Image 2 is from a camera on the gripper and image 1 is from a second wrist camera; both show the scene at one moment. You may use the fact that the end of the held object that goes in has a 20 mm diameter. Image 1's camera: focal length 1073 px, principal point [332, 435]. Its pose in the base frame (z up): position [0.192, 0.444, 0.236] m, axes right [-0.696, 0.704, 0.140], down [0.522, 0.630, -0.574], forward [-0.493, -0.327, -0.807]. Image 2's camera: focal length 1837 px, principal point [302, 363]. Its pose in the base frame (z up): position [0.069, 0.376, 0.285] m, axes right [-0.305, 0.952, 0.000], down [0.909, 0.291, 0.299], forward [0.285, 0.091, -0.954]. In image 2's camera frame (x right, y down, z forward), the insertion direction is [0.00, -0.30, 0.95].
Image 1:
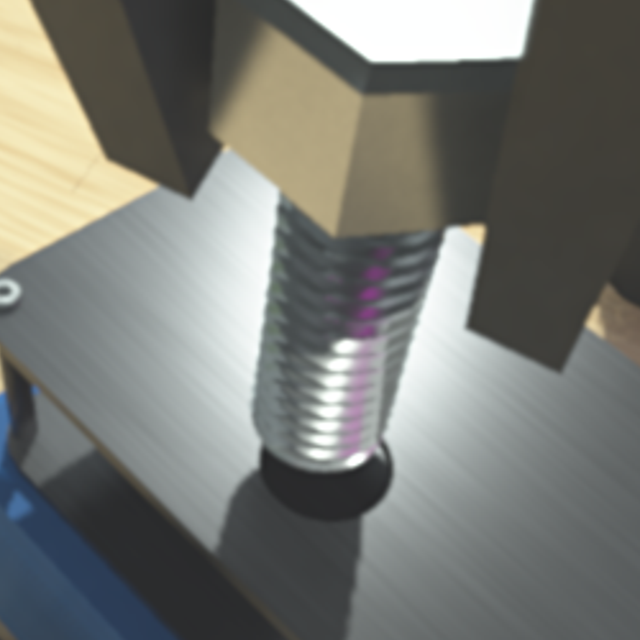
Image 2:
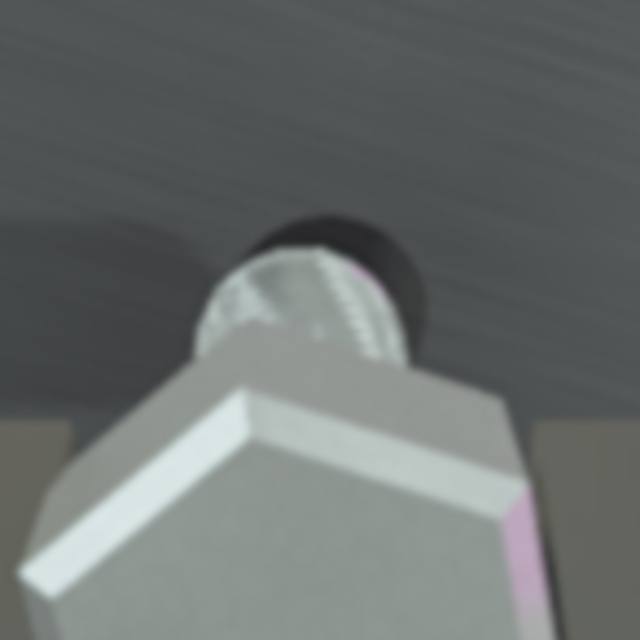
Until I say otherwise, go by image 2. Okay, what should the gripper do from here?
Shift the held object 3 mm right. Then slide it straight in.
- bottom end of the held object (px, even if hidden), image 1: [318, 416]
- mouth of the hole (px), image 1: [326, 462]
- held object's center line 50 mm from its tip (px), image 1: [380, 132]
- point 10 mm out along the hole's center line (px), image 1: [336, 423]
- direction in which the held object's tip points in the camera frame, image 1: [-0.14, 0.57, 0.81]
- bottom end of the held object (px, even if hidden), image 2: [300, 345]
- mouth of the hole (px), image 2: [327, 313]
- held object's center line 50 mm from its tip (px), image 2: [299, 551]
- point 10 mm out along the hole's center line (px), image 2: [328, 342]
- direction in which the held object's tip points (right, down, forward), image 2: [0.00, -0.30, 0.95]
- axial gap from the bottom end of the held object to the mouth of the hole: 10 mm
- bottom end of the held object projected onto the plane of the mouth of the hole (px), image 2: [300, 317]
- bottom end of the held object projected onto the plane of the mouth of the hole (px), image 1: [309, 456]
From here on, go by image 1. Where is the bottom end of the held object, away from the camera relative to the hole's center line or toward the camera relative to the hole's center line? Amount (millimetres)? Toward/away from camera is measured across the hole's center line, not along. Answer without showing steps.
0 mm
